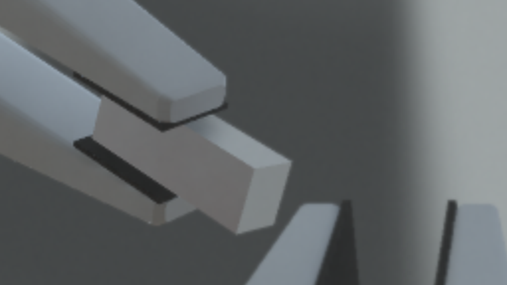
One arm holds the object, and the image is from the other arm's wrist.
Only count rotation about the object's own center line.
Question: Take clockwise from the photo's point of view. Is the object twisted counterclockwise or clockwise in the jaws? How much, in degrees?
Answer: 13° clockwise
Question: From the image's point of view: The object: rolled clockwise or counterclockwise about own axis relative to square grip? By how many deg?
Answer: 13° clockwise
